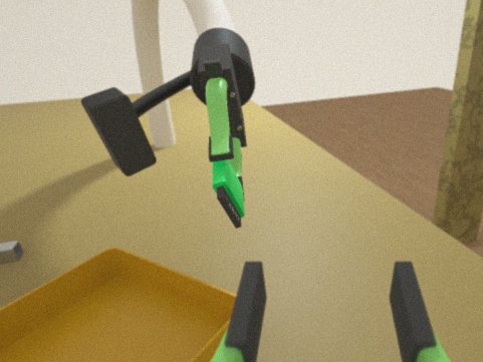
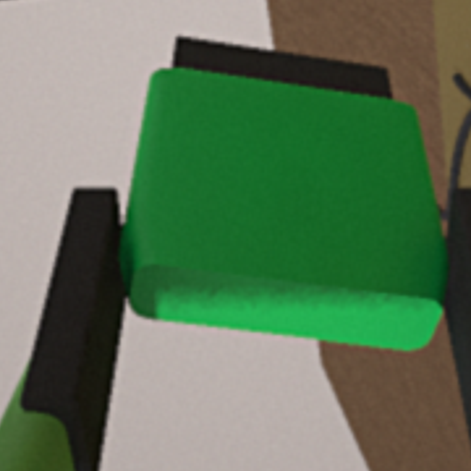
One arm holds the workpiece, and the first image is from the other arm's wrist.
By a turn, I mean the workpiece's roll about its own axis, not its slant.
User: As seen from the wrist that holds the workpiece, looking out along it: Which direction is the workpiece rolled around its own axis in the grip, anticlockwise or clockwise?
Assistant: Clockwise

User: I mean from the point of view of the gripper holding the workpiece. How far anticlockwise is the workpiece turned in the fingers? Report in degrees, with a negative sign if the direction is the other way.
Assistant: -11

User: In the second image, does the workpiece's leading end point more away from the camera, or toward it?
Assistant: Away
